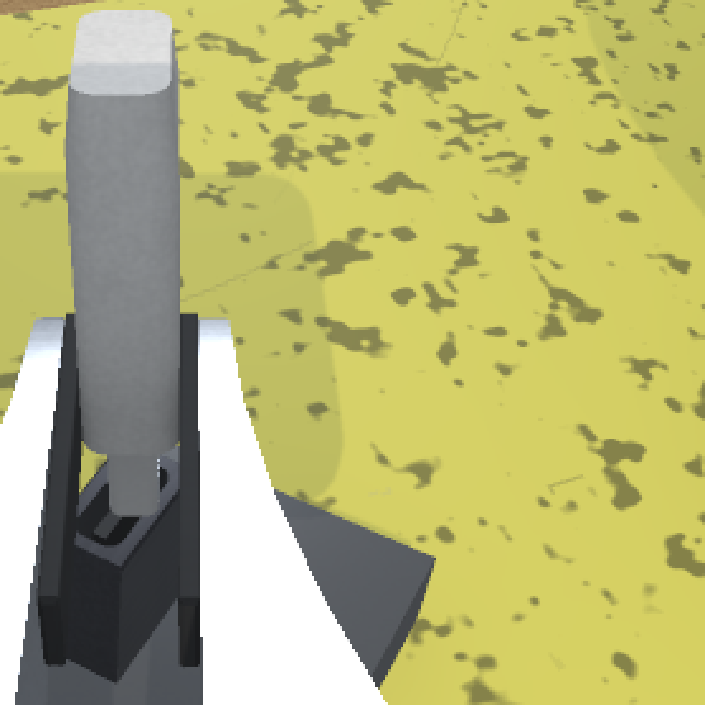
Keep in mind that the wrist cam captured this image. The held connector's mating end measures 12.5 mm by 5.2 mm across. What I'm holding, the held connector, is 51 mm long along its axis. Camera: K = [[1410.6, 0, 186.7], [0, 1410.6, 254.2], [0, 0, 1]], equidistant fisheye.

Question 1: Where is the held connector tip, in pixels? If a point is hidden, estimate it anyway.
(135, 476)
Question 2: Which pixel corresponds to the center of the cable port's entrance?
(122, 500)
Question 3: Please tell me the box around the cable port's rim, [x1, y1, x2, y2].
[75, 457, 168, 546]
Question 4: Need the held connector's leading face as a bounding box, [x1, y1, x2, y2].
[109, 436, 160, 517]
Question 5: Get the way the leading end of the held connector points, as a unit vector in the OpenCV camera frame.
[0.00, 0.81, 0.59]
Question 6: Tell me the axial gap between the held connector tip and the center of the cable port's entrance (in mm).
1.8 mm
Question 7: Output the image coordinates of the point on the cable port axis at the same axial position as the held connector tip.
(123, 489)
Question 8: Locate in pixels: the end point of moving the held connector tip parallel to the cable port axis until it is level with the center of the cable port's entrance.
(135, 487)
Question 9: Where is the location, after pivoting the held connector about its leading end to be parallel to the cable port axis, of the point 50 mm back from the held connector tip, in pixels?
(157, 83)
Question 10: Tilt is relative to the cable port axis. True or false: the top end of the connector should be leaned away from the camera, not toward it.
False
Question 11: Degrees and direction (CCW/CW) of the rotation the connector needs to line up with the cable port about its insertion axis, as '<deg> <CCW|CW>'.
28 CW
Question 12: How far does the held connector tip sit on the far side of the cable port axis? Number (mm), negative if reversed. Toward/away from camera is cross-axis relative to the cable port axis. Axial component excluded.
+2.0
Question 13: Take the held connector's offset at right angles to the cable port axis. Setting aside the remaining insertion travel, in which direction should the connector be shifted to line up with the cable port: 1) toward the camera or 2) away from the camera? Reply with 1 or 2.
1
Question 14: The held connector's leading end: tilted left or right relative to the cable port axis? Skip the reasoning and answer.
right
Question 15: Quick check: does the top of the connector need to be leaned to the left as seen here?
No.
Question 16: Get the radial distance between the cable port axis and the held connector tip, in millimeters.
2.4 mm
